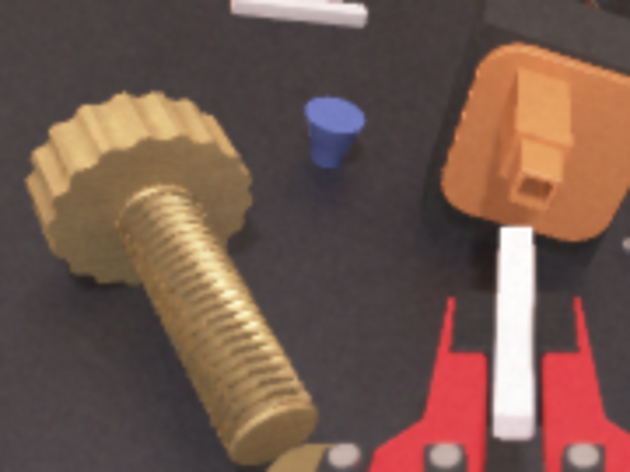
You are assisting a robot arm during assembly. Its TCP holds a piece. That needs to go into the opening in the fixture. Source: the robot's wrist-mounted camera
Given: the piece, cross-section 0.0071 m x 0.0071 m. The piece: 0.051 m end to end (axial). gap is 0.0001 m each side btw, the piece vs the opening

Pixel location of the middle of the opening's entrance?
(534, 191)
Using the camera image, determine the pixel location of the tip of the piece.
(516, 239)
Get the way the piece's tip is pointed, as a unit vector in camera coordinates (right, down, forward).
[0.01, -0.70, 0.72]
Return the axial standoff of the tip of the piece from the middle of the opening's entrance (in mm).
19.3
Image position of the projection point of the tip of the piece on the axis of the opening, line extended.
(533, 244)
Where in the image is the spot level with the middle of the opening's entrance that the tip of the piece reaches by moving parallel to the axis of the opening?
(518, 186)
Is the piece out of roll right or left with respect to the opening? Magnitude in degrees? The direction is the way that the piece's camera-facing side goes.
Hard to tell from this view: probably between 44° left and 9° left. A closer look or another angle would help.
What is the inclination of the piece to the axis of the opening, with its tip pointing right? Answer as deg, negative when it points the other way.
-1
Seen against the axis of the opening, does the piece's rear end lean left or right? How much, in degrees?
1° right
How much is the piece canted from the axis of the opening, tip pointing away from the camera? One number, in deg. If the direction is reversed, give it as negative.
1
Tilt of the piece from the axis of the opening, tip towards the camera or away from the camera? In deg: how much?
1° away
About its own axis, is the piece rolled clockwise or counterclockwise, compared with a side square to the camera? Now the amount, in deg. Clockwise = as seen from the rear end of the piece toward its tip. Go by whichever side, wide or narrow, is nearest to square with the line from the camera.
Can't tell exactly from this view: probably between 19° clockwise and 16° counterclockwise. I'd look again from closer, or from another side.
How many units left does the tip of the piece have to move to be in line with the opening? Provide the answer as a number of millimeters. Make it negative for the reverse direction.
-3.8
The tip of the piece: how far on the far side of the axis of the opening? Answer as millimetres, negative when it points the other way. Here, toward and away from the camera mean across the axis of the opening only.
-1.5
